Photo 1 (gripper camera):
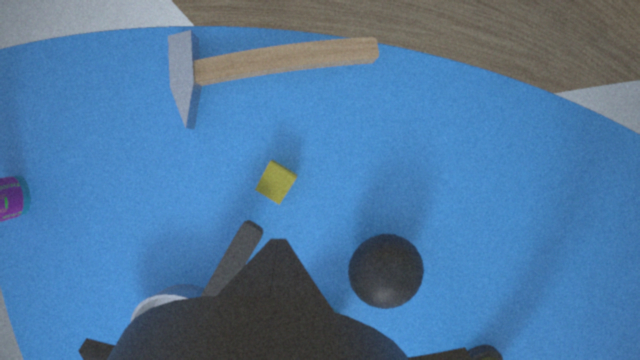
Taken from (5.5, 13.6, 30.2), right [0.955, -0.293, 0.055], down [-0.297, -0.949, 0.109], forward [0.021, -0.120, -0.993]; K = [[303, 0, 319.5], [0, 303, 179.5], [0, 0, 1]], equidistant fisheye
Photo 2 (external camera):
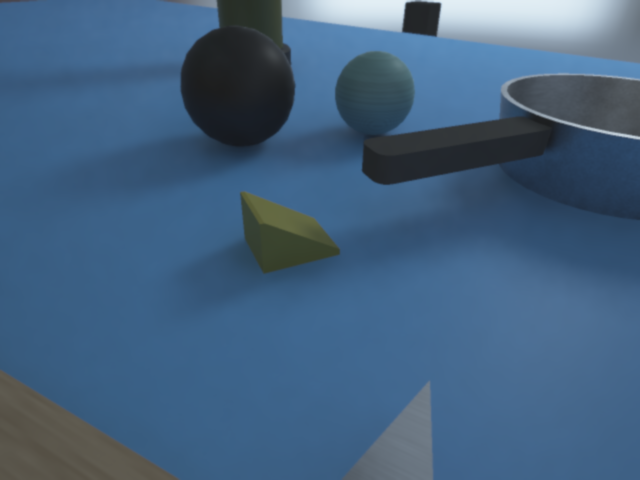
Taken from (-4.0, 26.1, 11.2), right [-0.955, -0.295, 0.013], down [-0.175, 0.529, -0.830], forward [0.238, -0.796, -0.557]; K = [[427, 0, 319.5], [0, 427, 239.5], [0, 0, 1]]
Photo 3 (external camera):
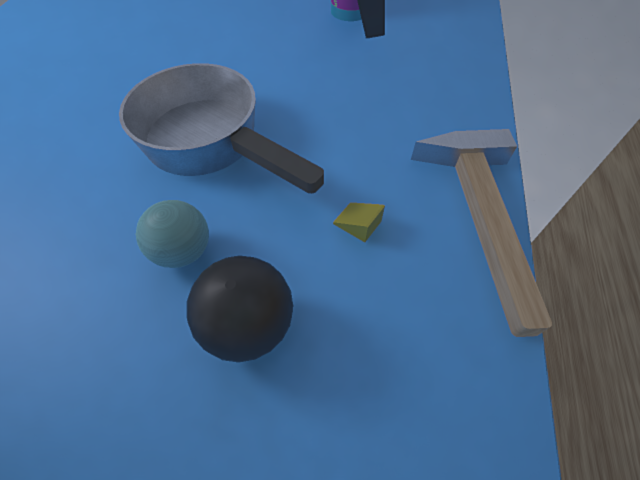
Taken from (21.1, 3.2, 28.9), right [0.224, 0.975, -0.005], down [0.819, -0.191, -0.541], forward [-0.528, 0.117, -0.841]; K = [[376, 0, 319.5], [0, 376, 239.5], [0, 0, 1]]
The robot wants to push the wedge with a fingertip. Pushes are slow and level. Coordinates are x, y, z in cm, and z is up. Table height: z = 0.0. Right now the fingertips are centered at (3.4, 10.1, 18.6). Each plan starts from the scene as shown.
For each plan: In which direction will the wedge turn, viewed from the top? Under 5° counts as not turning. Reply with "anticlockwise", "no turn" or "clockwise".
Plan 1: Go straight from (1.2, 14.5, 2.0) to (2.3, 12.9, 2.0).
clockwise
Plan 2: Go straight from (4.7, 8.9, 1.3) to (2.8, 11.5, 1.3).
anticlockwise
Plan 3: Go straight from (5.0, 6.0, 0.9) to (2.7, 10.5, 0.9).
no turn
